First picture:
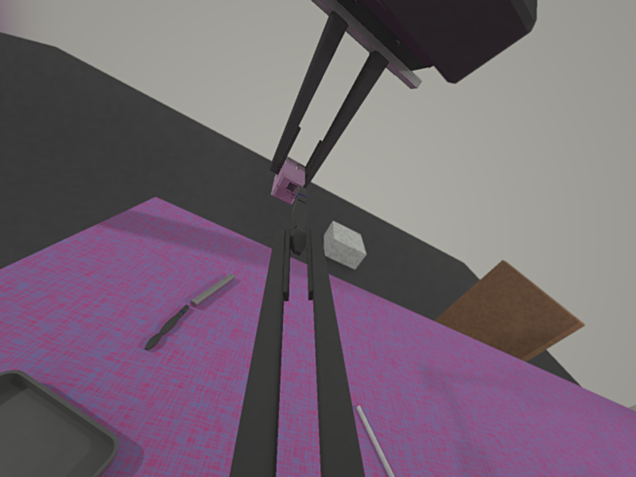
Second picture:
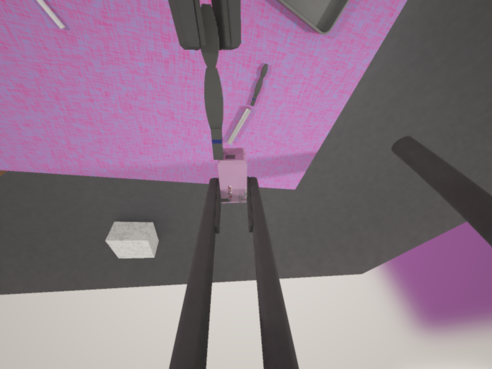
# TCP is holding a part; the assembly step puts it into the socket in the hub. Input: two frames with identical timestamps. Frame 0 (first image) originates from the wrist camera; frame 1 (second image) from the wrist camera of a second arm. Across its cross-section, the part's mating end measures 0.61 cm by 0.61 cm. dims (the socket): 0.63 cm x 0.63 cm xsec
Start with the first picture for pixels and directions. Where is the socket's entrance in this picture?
(291, 187)
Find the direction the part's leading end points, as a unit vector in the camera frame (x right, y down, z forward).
[-0.03, -0.66, 0.75]
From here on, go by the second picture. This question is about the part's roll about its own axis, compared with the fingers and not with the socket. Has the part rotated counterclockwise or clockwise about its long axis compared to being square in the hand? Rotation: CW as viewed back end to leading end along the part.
clockwise
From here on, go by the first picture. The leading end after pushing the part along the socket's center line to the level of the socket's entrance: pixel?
(300, 189)
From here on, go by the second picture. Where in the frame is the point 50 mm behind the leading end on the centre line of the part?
(211, 63)
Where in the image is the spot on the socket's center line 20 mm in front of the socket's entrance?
(228, 125)
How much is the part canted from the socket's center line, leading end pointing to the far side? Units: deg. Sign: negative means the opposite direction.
-0.2
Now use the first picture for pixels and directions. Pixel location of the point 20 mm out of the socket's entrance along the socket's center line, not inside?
(290, 201)
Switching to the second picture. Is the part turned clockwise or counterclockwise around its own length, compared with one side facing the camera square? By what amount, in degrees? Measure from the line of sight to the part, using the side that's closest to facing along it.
Unclear from this view: probably between 42.0° clockwise and 7.0° counterclockwise. A closer look or another angle would help.
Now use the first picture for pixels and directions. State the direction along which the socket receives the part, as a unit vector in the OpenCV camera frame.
[-0.05, -0.67, 0.74]
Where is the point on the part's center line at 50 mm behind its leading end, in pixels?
(298, 230)
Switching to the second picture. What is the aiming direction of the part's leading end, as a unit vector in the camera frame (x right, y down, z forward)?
[-0.02, 0.81, 0.59]
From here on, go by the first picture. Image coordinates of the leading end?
(300, 190)
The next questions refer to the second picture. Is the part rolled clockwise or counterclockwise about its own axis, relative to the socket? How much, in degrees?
Hard to tell from this view: somewhere between 18.0° clockwise and 16.0° counterclockwise. A closer look or another angle would help.
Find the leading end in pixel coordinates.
(218, 157)
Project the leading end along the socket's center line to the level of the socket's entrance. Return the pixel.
(218, 158)
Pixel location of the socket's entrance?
(230, 156)
